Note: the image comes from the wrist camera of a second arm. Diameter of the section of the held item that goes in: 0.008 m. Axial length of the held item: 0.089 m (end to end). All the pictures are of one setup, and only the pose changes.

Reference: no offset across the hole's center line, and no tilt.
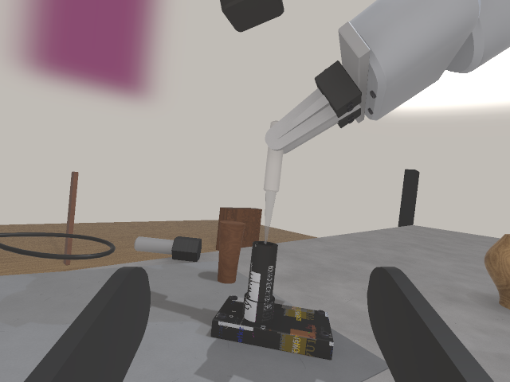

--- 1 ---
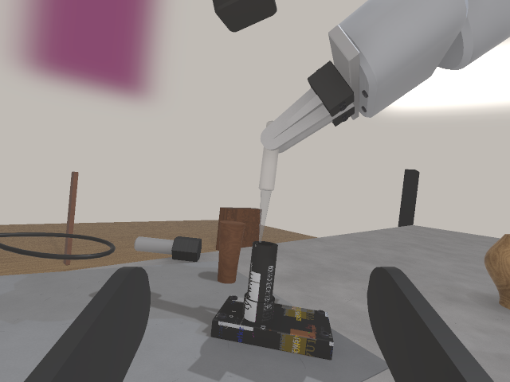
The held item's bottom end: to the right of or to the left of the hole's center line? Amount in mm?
Left, 4.0 mm
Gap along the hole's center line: 0.6 mm

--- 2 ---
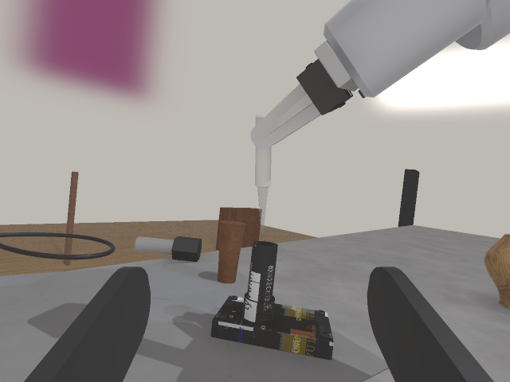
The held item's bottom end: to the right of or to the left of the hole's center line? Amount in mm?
Left, 3.2 mm
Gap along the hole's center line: 5.6 mm

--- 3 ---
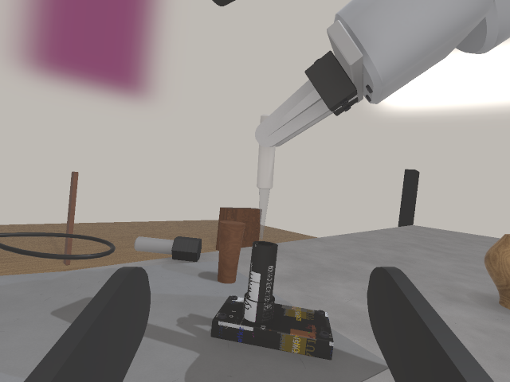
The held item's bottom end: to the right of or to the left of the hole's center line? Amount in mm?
Left, 3.2 mm
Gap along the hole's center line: 2.7 mm

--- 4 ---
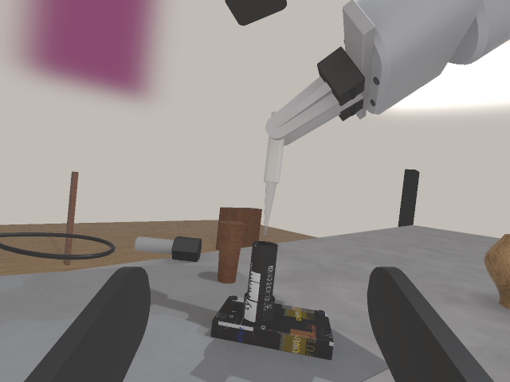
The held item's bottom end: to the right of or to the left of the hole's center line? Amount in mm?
Left, 1.0 mm
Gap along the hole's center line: 6.3 mm
